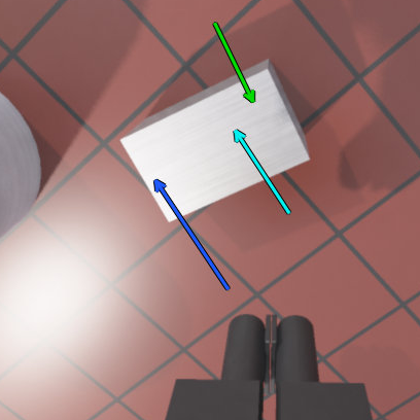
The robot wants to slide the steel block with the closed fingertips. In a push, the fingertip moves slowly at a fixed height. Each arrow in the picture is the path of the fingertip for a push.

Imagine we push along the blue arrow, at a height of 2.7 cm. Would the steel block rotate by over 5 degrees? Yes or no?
Yes
